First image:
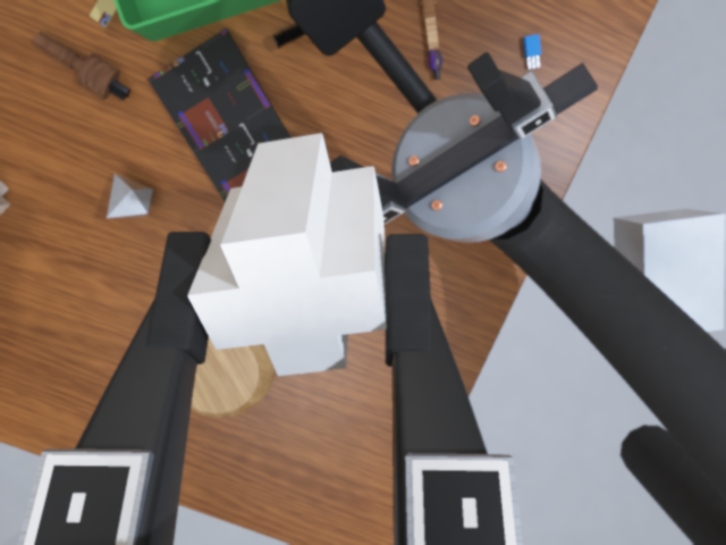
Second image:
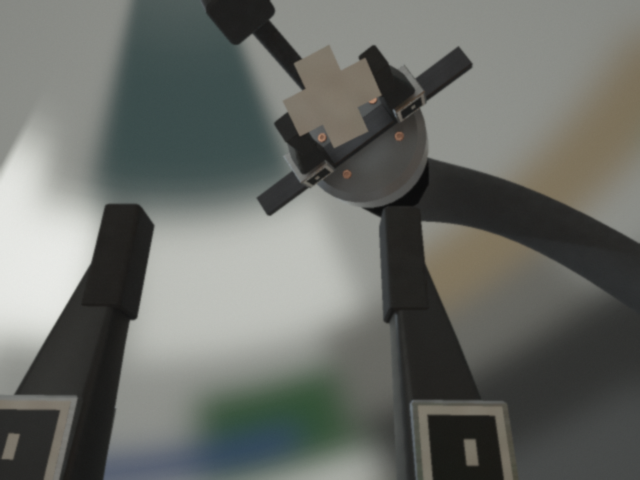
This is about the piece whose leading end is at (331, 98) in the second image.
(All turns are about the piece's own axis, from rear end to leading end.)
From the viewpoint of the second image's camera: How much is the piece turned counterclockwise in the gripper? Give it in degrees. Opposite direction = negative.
-11

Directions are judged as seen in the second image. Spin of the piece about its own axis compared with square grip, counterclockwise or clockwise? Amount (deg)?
11° clockwise
